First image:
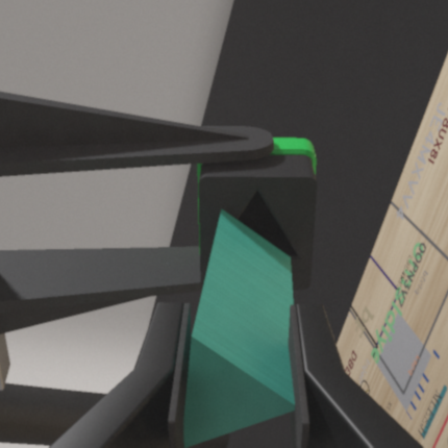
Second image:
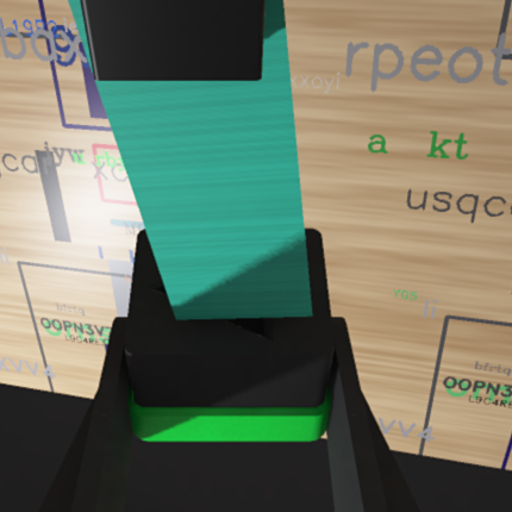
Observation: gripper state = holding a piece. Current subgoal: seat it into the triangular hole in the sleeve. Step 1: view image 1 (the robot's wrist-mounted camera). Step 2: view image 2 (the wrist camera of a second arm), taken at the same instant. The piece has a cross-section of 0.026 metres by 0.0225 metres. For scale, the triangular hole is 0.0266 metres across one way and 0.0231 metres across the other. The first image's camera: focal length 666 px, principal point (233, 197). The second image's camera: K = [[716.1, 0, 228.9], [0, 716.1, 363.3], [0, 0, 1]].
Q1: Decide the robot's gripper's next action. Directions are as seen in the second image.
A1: Tilt the piece's tail end 9° right and 3° farther from the camera, pivoting on its tip. Roll it 25° clockwise, as seen from its tail end. Move the piece 3.3 mm left and 4.5 mm farther from the camera. Then push it straight in.
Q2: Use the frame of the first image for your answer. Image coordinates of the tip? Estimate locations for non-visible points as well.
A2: (241, 251)
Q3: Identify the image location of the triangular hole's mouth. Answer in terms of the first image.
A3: (256, 235)
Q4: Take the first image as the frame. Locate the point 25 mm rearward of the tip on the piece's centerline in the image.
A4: (237, 286)
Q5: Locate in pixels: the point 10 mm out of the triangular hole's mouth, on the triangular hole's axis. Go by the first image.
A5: (257, 252)
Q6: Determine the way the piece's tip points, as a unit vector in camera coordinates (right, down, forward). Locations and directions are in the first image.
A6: [0.06, -0.30, 0.95]
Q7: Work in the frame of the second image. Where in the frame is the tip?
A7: (246, 287)
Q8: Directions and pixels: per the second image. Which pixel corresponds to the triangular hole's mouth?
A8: (229, 286)
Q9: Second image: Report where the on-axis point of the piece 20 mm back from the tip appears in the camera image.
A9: (230, 211)
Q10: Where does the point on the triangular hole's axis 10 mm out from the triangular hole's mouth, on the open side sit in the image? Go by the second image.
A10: (229, 250)
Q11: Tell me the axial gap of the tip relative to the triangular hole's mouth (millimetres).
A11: 4.4
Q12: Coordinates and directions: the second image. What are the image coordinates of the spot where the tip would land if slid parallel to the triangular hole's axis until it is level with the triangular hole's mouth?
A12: (245, 303)
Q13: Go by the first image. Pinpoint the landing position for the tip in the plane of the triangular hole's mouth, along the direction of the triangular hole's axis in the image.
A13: (241, 244)
